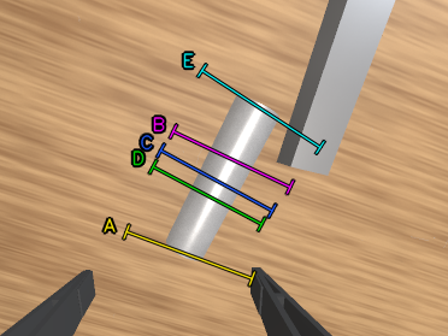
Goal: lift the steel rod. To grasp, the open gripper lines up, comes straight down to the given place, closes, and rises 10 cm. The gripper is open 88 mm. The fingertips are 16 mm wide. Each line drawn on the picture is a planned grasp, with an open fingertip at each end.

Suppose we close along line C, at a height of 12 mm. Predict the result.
It's held firmly, and lifts cleanly.
